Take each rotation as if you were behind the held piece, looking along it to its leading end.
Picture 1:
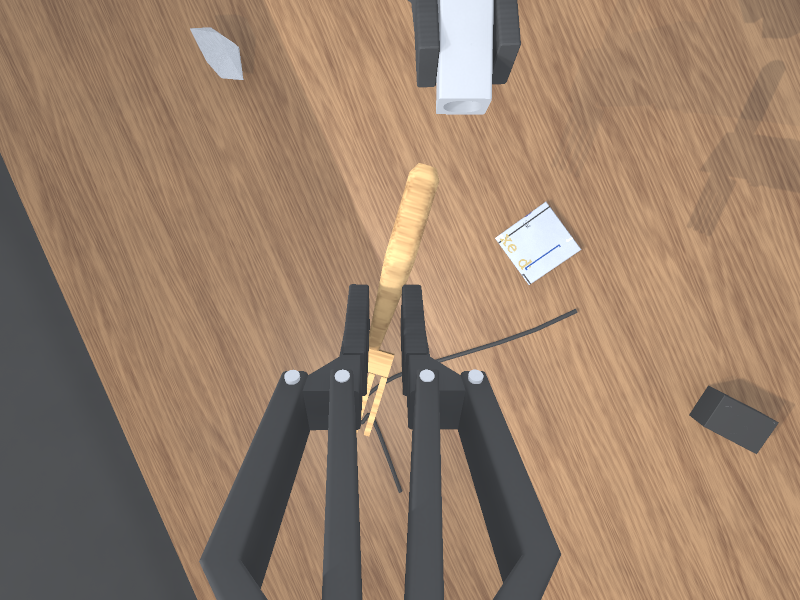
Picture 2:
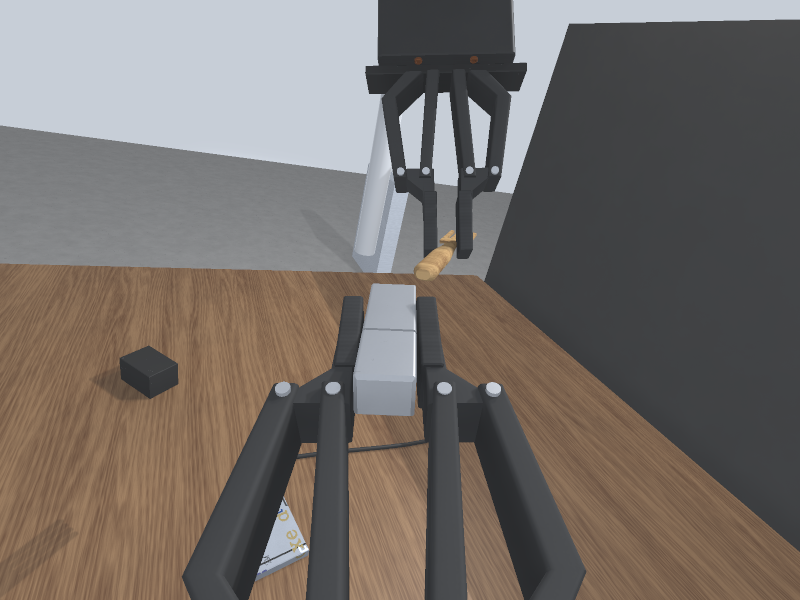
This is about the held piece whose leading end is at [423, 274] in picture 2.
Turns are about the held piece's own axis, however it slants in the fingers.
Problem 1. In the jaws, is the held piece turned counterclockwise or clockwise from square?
counterclockwise
